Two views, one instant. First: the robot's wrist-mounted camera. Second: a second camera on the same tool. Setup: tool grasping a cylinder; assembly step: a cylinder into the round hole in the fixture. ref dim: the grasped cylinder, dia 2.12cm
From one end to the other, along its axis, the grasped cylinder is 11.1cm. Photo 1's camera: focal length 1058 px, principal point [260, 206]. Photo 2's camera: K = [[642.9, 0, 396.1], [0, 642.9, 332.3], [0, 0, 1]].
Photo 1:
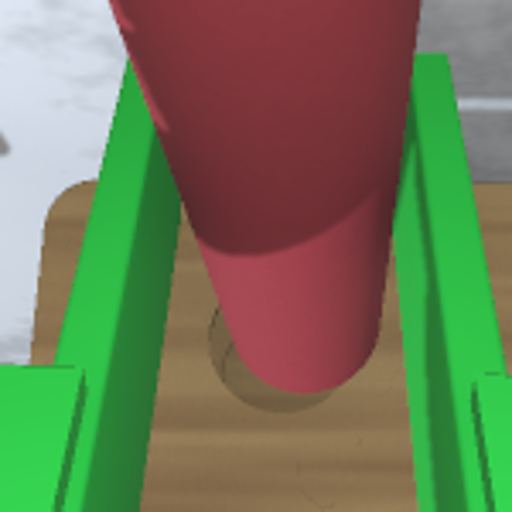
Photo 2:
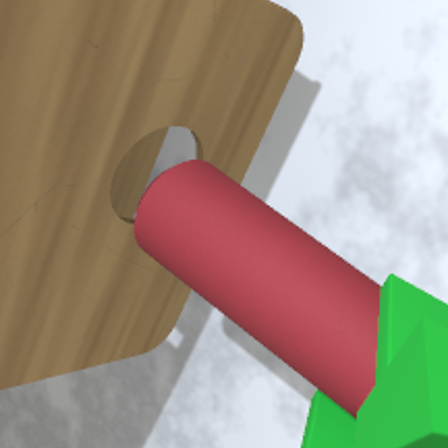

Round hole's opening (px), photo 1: [282, 338]
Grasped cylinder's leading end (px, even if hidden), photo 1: [305, 323]
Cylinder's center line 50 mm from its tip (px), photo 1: [289, 185]
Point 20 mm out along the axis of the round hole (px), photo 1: [278, 301]
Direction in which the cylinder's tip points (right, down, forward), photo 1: [0.07, 0.38, 0.92]
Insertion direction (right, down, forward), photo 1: [0.04, 0.36, 0.93]
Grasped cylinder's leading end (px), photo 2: [172, 203]
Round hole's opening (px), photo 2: [159, 177]
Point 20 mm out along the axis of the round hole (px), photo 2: [232, 236]
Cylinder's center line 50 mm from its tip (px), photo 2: [371, 353]
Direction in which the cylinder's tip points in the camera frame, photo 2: [-0.78, -0.58, 0.24]
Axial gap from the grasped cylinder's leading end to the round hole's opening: 3.8 mm
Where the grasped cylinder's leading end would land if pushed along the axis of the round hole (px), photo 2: [159, 192]
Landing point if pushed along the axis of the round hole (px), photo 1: [305, 329]
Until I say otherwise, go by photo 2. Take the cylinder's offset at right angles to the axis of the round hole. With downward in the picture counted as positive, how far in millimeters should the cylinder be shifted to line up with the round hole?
-2.4 mm
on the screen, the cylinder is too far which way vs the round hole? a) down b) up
a
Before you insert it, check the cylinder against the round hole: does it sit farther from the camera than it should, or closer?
Farther
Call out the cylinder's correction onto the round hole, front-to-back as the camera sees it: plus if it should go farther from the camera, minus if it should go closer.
-2.8 mm
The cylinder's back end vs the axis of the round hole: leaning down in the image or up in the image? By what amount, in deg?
Up, 2 degrees
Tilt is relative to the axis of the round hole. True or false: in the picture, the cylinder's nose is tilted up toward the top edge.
False
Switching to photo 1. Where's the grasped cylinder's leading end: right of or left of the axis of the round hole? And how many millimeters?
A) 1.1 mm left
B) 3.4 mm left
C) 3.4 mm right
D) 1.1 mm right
C
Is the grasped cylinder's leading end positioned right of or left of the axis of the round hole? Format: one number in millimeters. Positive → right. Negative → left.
3.4
